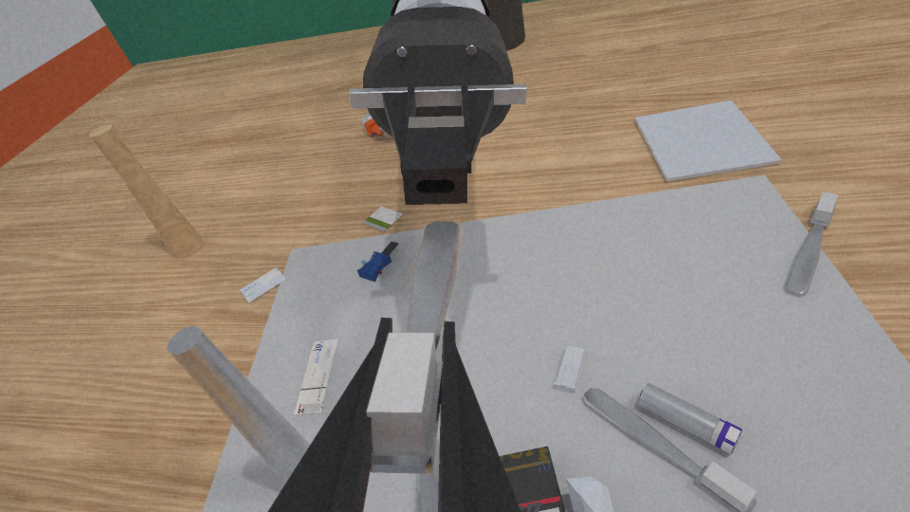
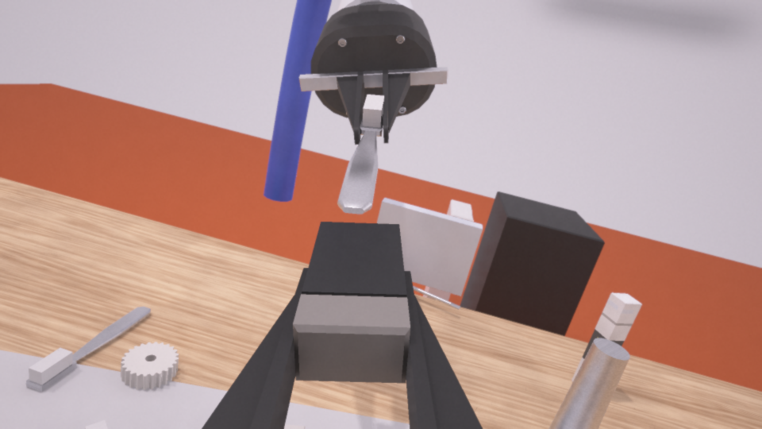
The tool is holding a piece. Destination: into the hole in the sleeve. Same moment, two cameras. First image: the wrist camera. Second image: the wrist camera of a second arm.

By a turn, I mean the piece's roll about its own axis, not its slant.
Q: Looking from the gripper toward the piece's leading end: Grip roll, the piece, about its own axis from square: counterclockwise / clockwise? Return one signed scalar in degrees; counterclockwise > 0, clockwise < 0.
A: 7
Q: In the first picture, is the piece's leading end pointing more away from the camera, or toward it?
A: away
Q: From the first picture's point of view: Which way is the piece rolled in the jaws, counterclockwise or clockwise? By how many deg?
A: counterclockwise, 7°
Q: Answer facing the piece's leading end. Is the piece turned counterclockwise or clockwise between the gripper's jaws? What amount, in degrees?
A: clockwise, 7°
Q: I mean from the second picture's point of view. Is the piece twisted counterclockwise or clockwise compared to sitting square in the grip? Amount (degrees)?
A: clockwise, 7°
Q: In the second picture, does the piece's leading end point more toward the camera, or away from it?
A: toward
